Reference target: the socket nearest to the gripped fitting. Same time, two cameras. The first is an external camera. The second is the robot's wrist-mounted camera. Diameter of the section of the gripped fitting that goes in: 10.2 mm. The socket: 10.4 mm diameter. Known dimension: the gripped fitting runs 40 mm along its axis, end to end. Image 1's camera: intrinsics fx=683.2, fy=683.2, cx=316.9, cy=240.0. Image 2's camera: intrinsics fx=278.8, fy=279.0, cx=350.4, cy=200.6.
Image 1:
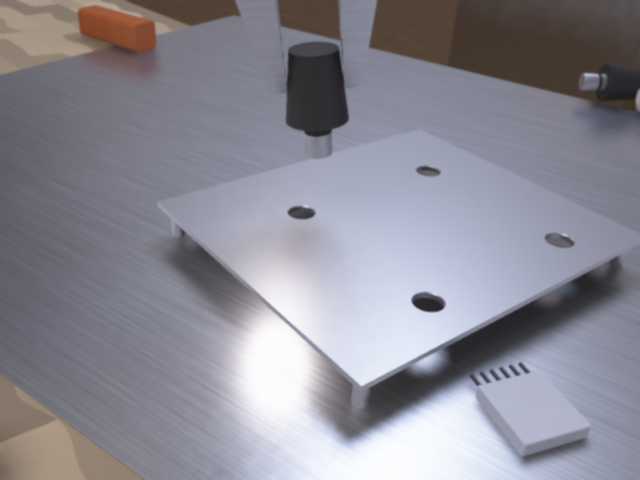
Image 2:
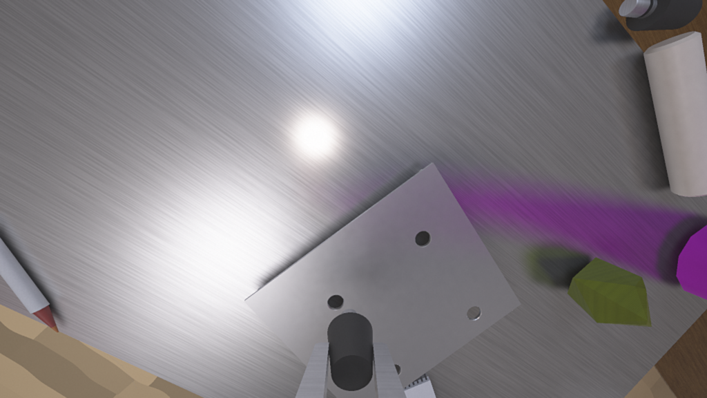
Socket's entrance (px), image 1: [301, 212]
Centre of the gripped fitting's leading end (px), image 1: [319, 153]
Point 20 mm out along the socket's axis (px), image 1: [303, 165]
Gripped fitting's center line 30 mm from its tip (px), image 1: [315, 75]
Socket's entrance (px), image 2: [335, 302]
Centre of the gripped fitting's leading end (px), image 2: [349, 316]
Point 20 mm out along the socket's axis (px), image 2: [338, 322]
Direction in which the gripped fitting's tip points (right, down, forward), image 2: [-0.03, -0.20, 0.98]
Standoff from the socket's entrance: 22.9 mm
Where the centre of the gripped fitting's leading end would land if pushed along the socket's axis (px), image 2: [344, 295]
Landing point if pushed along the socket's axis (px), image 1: [316, 206]
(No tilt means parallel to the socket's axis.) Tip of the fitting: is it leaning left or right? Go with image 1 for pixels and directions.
Right.
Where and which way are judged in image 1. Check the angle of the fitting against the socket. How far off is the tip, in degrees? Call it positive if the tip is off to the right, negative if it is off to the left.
+5°
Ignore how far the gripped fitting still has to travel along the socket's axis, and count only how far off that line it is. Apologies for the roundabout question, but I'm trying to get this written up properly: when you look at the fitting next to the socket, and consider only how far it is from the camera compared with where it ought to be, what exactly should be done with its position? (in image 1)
Move it closer to the camera
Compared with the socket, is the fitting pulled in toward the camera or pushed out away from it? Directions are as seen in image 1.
Pushed out
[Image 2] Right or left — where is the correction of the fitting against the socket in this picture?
Left
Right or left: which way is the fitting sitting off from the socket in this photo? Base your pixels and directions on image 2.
right
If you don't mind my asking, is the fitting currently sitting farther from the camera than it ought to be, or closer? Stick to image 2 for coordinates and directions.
closer
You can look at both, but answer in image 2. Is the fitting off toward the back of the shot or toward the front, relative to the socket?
Toward the front
